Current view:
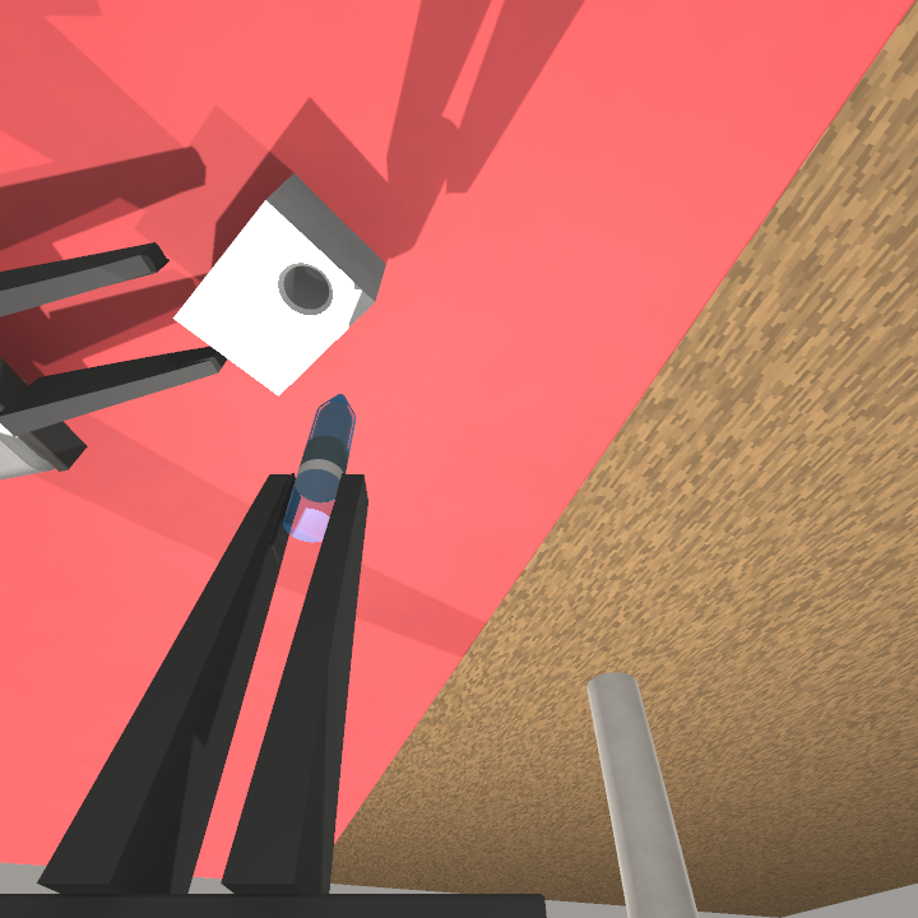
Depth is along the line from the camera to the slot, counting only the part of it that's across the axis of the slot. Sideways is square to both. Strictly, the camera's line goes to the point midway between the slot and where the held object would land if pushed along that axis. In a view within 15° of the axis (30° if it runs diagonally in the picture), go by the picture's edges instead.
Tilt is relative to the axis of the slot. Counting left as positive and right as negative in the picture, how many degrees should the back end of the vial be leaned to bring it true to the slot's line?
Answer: 2°
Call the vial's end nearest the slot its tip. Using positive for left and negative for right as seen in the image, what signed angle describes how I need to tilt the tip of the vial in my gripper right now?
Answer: -2°
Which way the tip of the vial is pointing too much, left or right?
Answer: It points too much to the left.
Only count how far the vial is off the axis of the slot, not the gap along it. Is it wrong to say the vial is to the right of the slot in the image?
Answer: No
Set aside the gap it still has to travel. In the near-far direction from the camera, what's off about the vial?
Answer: It's too far from the camera.
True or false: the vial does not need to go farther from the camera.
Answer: True
